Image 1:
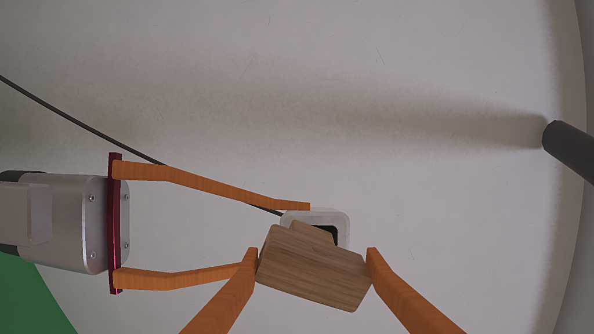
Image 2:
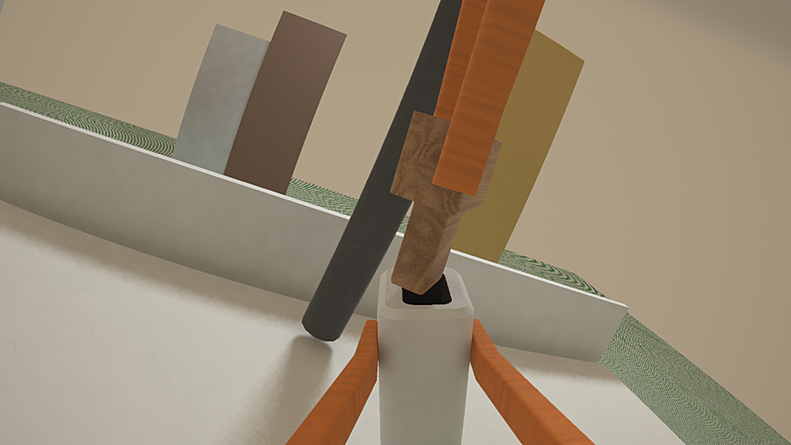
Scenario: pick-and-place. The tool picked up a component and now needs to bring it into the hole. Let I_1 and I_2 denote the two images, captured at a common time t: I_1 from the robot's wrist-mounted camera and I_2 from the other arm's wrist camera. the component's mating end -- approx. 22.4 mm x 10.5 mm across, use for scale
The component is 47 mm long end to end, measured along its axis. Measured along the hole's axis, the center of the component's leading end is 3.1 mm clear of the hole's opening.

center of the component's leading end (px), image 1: (309, 234)
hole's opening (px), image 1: (312, 238)
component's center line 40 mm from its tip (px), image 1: (313, 272)
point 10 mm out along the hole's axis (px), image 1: (313, 241)
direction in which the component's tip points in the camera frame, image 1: [-0.01, -0.20, 0.98]
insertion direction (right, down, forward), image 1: [0.02, 0.08, 1.00]
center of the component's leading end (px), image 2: (416, 280)
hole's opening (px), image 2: (425, 286)
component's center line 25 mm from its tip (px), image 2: (441, 202)
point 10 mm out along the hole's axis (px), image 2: (425, 256)
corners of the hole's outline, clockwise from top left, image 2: (402, 272), (442, 272), (451, 304), (403, 304)
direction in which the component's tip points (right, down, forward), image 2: [-0.28, 0.94, 0.21]
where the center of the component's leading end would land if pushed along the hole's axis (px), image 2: (416, 289)
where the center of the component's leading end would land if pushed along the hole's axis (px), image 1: (308, 233)
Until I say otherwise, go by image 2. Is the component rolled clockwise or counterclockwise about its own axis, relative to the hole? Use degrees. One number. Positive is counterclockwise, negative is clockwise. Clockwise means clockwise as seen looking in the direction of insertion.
-22
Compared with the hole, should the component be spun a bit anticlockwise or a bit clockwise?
anticlockwise
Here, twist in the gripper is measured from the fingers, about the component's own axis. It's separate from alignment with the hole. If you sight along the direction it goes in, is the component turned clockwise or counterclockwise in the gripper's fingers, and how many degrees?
Clockwise, 22 degrees
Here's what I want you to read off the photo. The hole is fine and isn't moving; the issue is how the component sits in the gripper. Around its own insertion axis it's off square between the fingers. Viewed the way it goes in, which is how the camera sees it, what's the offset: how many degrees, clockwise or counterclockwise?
22 degrees clockwise
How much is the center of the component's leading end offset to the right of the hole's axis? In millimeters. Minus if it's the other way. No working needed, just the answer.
-3
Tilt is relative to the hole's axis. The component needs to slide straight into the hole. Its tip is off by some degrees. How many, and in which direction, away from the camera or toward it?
3 degrees, toward the camera.
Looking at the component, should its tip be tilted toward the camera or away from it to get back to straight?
away
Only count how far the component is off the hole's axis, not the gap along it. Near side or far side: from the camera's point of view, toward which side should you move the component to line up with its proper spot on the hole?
Far side
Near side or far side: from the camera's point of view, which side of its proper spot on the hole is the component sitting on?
Near side
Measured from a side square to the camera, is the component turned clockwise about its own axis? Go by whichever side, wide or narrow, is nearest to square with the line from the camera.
yes
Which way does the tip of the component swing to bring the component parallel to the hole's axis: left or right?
right
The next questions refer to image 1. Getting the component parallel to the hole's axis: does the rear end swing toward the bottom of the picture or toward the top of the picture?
up
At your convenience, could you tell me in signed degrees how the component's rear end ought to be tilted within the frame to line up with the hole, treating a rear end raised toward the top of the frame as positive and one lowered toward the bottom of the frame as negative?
+16°
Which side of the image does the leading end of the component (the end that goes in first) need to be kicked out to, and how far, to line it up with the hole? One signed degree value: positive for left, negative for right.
-2°
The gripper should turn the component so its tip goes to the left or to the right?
So the tip goes to the right.
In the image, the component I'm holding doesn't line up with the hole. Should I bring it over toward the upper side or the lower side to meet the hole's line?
lower
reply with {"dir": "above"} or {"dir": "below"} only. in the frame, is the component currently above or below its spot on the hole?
{"dir": "above"}
